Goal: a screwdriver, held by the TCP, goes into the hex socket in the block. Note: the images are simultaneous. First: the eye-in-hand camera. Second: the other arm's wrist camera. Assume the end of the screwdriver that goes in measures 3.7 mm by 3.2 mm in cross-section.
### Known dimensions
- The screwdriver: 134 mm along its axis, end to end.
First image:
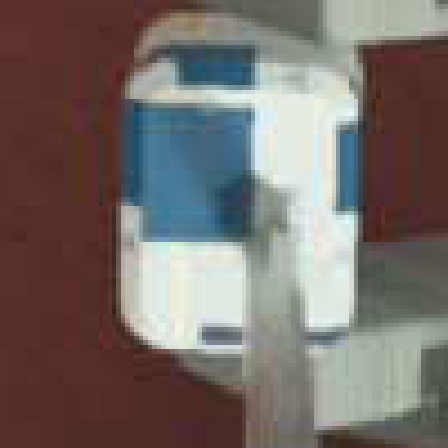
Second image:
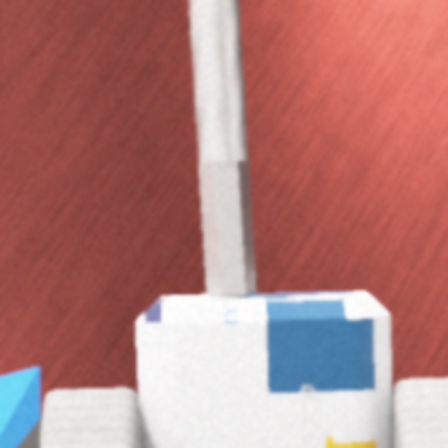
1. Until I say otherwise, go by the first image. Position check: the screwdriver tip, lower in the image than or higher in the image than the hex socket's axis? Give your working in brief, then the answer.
Tip at x=270, y=252, hex socket at x=250, y=211
Gap along the axis ≈ 0.2 mm
Pushed straight in, it lands at x=270, y=251
Its miss has a component of 40.7 px toward the bottom of the picture
Scale that way ≈ 15.57 px/mm
Offset = 40.7 / 15.57 = 2.6 mm
Final answer: lower
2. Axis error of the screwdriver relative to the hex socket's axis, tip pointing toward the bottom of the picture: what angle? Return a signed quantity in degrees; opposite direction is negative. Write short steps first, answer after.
Tip at x=270, y=252
30 mm back along its center line: x=279, y=410
If it were straight, that would be at x=256, y=394
The difference has a component of 15.9 px toward the bottom of the picture
At about 17.36 px/mm, that's 15.9 / 17.36 = 0.9 mm
Its tail end leans asin(0.9 / 30) = 2° that way, so its tip points toward the top of the picture
Final answer: -2
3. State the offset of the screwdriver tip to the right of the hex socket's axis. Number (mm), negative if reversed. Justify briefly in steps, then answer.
Tip at x=270, y=252, hex socket at x=250, y=211
Gap along the axis ≈ 0.2 mm
Pushed straight in, it lands at x=270, y=251
Its miss has a component of 19.5 px right
Scale that way ≈ 15.94 px/mm
Offset = 19.5 / 15.94 = 1.2 mm
Final answer: +1.2
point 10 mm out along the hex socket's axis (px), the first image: x=245, y=252
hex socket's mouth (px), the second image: x=266, y=297
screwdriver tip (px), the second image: x=231, y=296
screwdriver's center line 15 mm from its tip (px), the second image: x=219, y=92
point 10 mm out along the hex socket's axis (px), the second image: x=262, y=163
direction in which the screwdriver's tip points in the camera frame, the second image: [0.06, 0.99, 0.12]
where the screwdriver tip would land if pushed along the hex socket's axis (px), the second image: x=232, y=299
